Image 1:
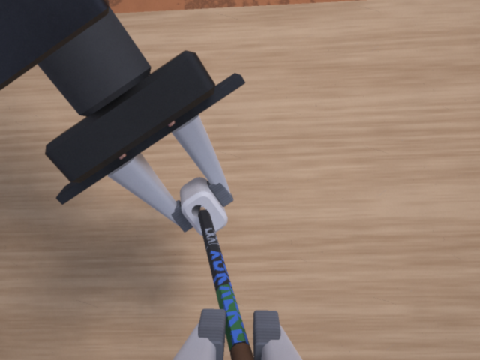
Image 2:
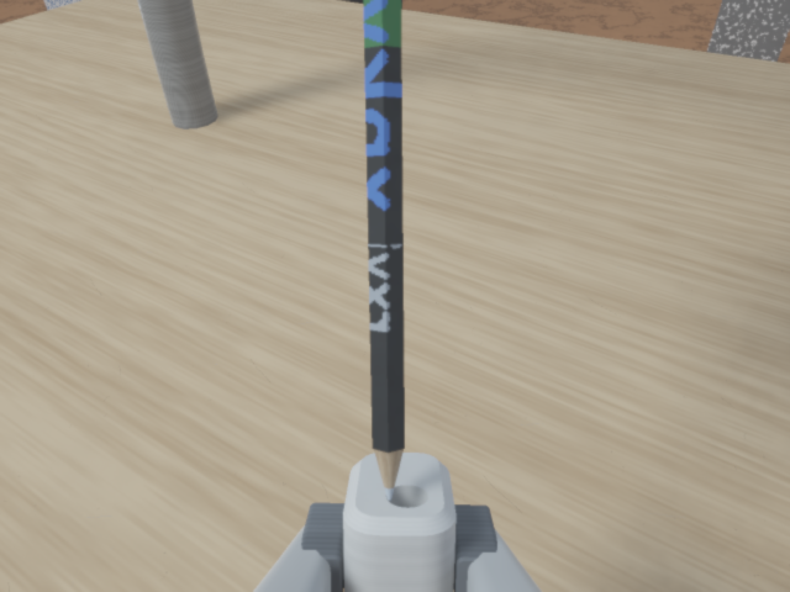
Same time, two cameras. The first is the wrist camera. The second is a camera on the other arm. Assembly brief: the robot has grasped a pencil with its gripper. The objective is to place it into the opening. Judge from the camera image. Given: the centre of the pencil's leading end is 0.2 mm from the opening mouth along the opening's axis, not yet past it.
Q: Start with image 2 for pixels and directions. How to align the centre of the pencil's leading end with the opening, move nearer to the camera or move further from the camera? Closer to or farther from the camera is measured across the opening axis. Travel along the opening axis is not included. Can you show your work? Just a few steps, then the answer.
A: Image 2: leading end at (389, 499), opening at (407, 496)
Image 1: leading end at (201, 206), opening at (198, 211)
Let g be the gap along the axis, d the offset away from image 2's camera, and s the offset to the right in image 2
s ≈ -3.5 mm
In image 2 it looks -0.7 mm out along the axis: 0.86 g + 0.51 d + 0.01 s = -0.7
In image 1 it looks -2.5 mm out along the axis: 0.45 g + 0.82 d + 0.37 s = -2.5
Solving: g = 0.1 mm, d = -1.5 mm
So: further

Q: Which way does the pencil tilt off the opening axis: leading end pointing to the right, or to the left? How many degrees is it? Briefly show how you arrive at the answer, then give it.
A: Leading end at (389, 499)
50 mm back along its center line: (386, 246)
If it were straight, that would be at (390, 247)
The difference has a component of 4.9 px to the left
At about 5.54 px/mm, that's 4.9 / 5.54 = 0.9 mm
Its tail end leans asin(0.9 / 50) = 1° that way, so its leading end points to the right
So: right, 1°

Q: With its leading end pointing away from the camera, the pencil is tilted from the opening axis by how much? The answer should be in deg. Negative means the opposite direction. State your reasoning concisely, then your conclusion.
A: If it were straight, the pencil would be seen about 59° from end-on
It's seen about 60° from end-on
Its tail end leans 60 - 59 = 1° further from the camera, so its leading end points nearer to the camera
So: -1

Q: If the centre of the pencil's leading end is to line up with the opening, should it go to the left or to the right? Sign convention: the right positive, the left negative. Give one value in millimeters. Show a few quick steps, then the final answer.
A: Leading end at (389, 499), opening at (407, 496)
Gap along the axis ≈ 0.2 mm
Pushed straight in, it lands at (389, 500)
Its miss has a component of 17.7 px to the left
Scale that way ≈ 5.04 px/mm
Offset = 17.7 / 5.04 = 3.5 mm
So: +3.5
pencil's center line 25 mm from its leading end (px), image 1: (206, 224)
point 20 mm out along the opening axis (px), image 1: (201, 226)
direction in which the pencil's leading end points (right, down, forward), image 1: [-0.21, -0.36, 0.91]
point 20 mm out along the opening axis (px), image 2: (408, 401)
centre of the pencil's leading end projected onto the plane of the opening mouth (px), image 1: (201, 206)

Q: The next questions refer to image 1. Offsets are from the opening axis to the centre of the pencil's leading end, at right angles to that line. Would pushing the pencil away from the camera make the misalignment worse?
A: No

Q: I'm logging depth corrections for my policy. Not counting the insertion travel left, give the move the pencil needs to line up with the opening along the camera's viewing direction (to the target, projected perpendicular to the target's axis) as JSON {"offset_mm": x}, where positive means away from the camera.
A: {"offset_mm": 2.9}
